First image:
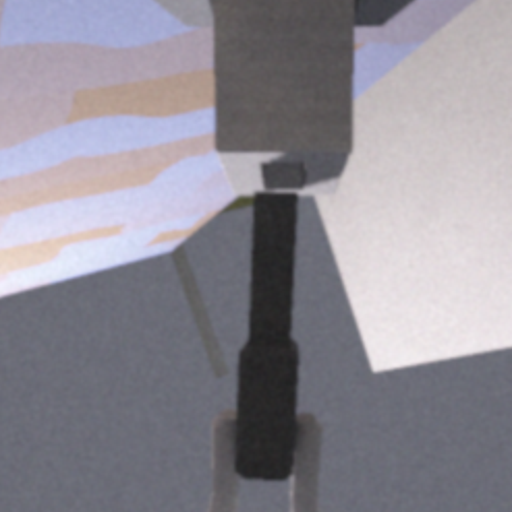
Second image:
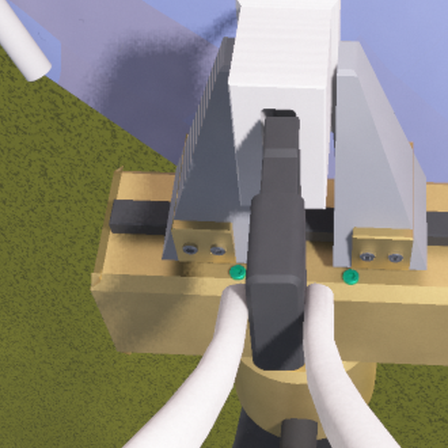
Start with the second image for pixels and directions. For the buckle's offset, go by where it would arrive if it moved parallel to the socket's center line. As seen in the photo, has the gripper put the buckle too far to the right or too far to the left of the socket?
It has put it too far to the right.

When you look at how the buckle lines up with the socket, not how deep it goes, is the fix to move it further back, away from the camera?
Yes

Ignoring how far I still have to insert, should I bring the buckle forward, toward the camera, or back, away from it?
I should bring it back.

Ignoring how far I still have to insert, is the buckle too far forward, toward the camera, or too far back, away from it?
It's too far forward.

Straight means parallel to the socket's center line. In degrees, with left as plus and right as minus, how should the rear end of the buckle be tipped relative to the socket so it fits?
+2°

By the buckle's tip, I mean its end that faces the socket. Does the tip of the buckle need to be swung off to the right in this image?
Yes.

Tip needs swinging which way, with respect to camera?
Toward the camera.
